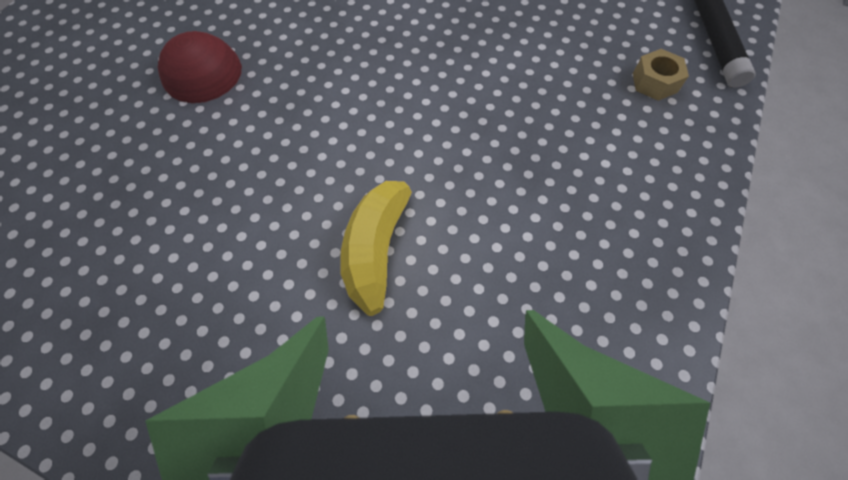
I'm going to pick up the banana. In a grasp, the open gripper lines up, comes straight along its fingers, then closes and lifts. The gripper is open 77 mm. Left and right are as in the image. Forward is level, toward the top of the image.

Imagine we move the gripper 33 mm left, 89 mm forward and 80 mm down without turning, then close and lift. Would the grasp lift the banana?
Yes
